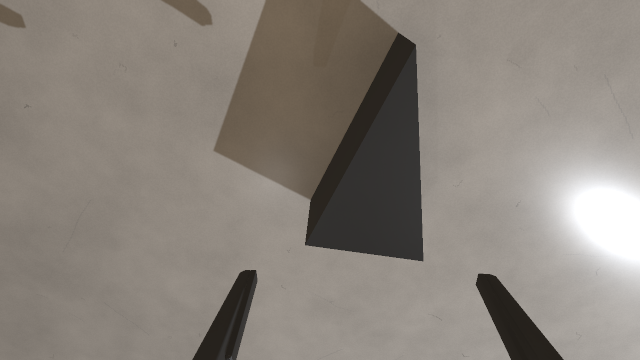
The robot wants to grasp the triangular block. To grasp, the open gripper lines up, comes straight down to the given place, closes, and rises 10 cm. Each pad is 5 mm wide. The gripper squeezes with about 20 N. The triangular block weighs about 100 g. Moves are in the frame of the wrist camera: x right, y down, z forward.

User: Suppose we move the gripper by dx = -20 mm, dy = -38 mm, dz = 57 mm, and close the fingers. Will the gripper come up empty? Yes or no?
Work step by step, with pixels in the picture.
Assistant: Open fingertips: (236, 166) and (384, 166)
Their height above the table: 20 mm
Way in: a finger hits the triangular block at (394, 183).
Answer: Yes

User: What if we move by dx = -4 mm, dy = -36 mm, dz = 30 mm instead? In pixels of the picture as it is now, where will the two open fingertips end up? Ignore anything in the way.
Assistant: (259, 170) and (434, 171)

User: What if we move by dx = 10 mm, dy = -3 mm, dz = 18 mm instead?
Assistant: (290, 255) and (481, 258)

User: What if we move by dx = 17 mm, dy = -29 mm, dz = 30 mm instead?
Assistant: (309, 186) and (485, 187)
